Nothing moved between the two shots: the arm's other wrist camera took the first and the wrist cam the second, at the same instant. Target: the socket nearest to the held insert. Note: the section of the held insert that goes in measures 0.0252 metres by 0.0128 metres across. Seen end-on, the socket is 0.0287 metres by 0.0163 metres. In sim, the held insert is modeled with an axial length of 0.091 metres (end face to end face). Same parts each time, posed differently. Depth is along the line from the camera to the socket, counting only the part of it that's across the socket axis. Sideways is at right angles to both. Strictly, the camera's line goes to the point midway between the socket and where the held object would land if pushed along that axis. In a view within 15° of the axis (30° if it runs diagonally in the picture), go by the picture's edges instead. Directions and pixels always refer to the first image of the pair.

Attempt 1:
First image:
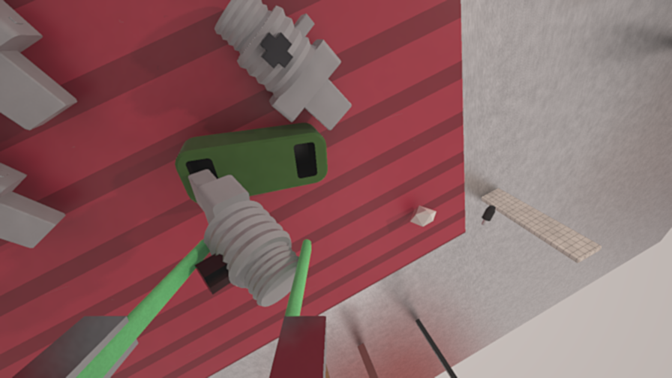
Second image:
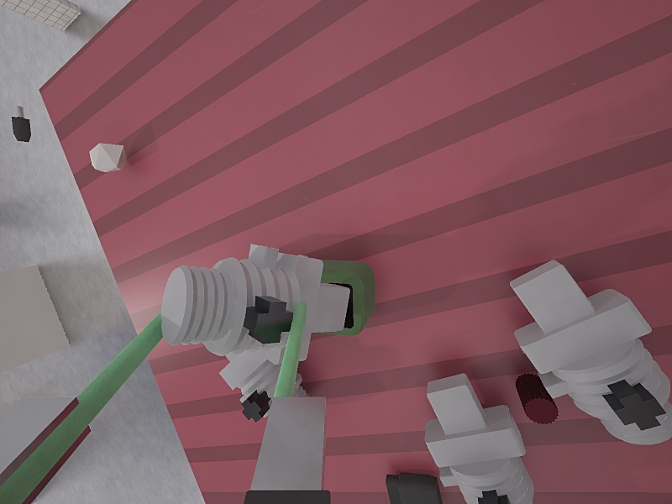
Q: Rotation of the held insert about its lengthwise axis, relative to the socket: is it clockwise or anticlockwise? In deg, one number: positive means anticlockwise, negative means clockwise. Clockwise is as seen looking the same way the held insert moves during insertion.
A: -4.0
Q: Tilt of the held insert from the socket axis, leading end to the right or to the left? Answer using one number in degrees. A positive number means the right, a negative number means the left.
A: -31.1
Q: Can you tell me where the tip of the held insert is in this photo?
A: [202, 185]

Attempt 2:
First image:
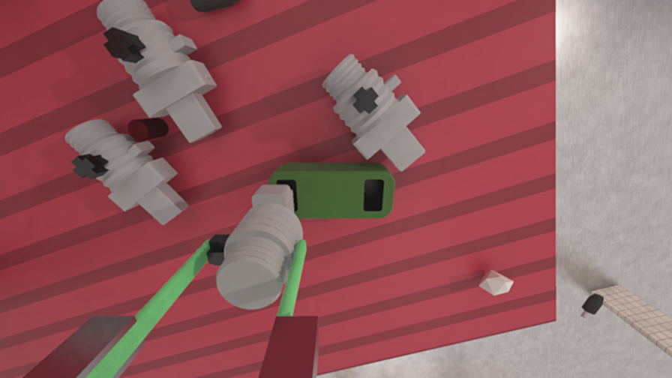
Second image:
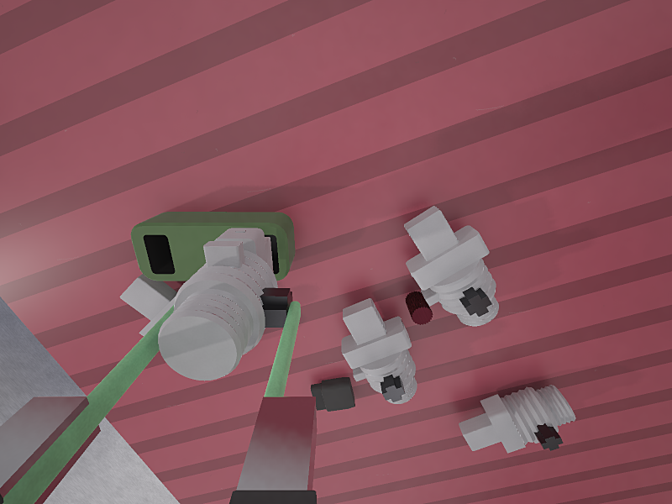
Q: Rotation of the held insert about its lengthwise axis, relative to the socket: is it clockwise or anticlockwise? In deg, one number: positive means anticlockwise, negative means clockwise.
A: 0.0
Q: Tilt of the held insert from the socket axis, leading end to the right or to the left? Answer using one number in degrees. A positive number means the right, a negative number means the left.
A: -0.7
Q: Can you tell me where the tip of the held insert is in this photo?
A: [285, 203]

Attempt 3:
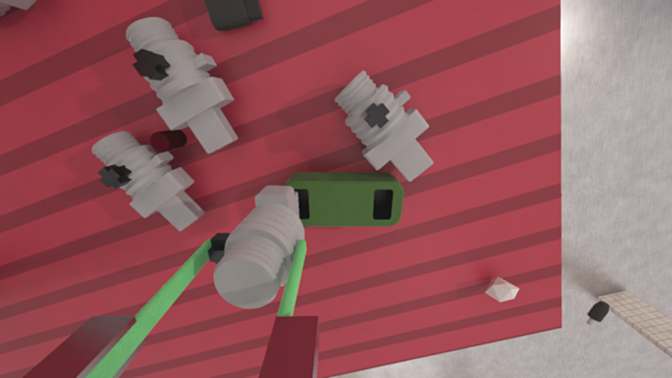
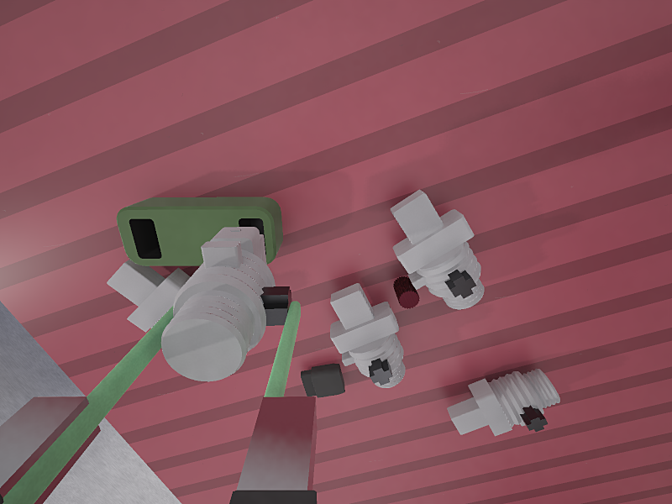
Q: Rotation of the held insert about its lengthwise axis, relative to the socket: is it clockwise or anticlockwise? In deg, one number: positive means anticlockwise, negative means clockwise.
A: 0.0
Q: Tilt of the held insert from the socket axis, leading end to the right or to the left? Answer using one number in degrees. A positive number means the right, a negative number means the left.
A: 2.2
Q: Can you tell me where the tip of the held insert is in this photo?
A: [291, 205]

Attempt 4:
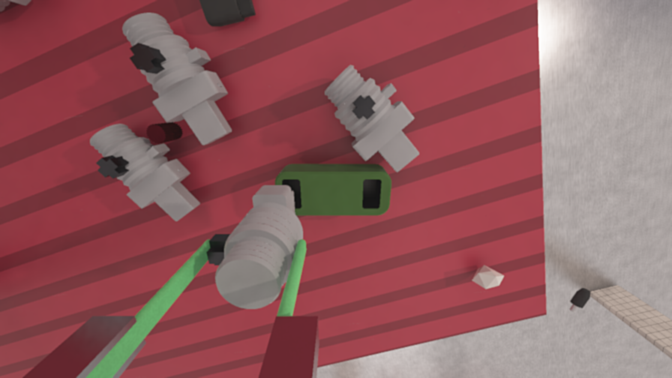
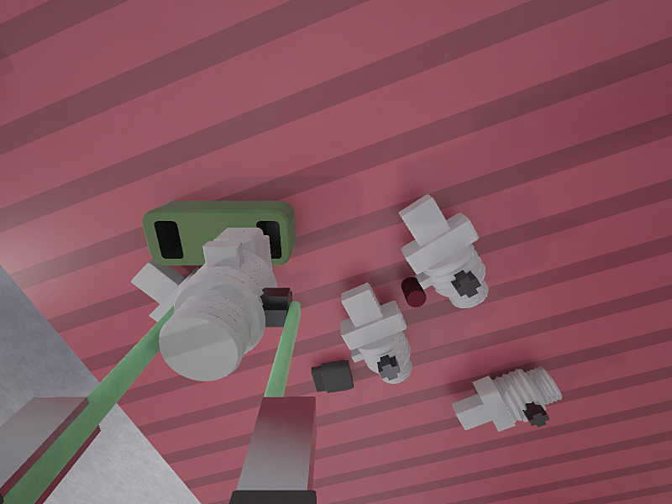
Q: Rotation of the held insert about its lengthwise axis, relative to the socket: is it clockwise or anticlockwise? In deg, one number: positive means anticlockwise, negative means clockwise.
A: 0.0
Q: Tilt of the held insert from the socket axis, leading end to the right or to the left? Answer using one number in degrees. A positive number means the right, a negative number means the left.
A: 0.0
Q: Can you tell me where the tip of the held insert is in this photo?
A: [286, 204]

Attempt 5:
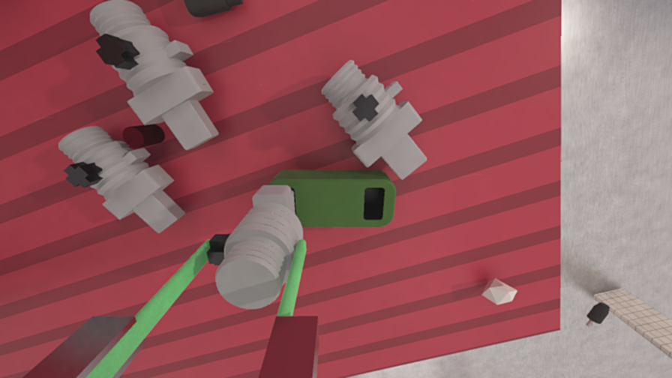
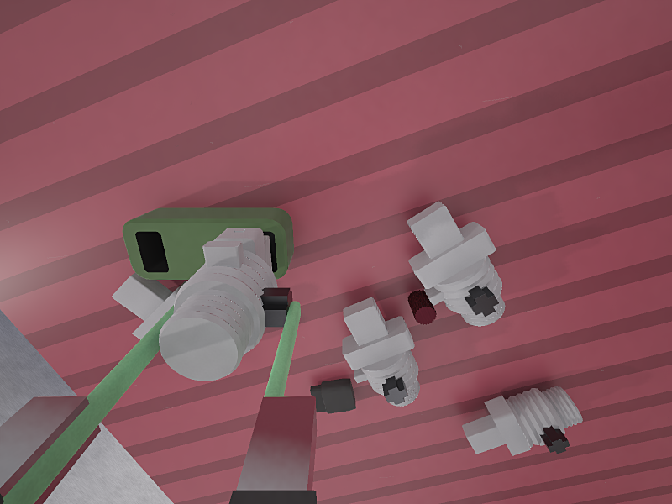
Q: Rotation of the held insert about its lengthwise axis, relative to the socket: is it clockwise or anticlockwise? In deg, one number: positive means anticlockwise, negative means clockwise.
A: 0.0
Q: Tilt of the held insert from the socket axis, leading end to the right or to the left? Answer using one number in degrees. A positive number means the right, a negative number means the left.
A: -0.1
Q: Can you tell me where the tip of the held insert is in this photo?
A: [286, 204]
